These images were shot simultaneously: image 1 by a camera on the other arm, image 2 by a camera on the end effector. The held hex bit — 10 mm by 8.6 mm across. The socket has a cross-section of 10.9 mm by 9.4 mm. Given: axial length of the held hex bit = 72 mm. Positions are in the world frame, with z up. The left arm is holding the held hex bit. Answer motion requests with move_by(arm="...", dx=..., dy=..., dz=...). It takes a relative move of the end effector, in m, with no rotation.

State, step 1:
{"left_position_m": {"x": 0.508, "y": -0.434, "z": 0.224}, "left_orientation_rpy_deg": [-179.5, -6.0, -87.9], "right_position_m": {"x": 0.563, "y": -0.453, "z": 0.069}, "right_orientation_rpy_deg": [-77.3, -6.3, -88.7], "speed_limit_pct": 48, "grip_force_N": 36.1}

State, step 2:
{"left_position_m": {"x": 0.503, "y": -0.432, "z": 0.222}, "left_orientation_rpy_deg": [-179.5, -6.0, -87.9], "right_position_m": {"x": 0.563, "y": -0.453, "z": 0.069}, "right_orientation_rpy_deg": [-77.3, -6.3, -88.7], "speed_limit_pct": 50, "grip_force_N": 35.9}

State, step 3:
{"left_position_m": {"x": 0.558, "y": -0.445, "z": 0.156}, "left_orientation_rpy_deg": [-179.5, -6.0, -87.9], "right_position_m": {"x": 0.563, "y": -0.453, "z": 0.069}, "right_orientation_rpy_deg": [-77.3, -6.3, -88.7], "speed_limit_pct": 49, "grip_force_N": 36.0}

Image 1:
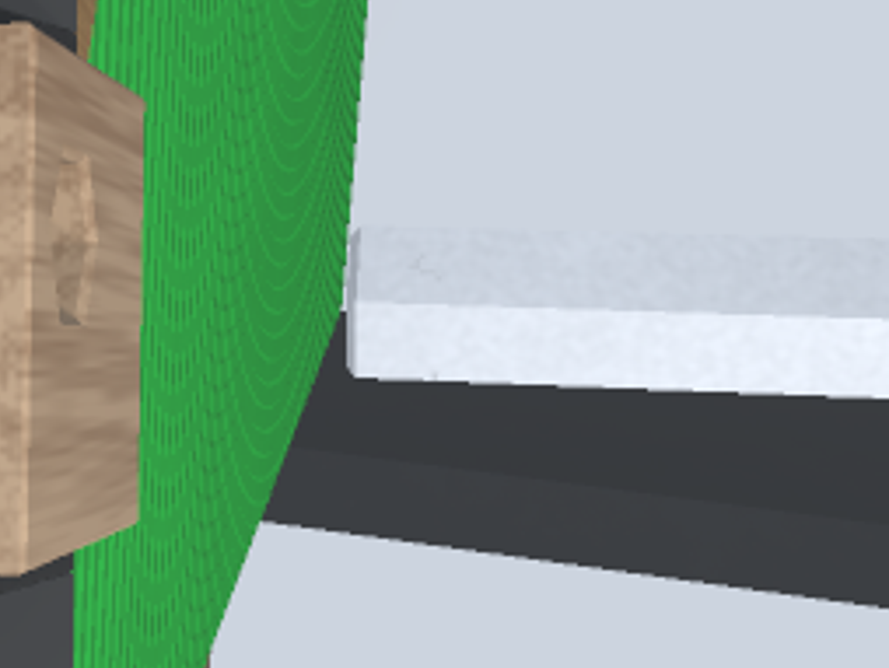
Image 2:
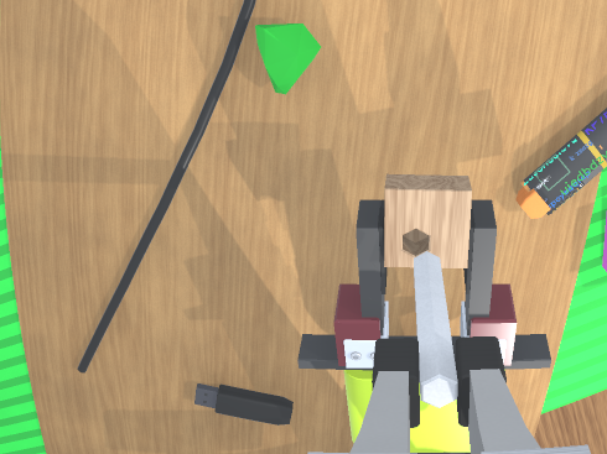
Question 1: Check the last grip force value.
36.0 N

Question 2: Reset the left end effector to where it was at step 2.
move_by(arm="left", dx=-0.055, dy=0.013, dz=0.066)

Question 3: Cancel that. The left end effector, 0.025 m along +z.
move_by(arm="left", dx=0.000, dy=0.000, dz=0.025)
